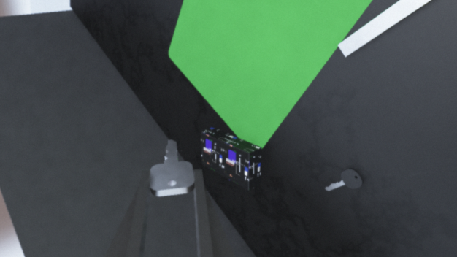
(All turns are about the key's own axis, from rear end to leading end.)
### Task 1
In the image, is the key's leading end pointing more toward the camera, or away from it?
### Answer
Away
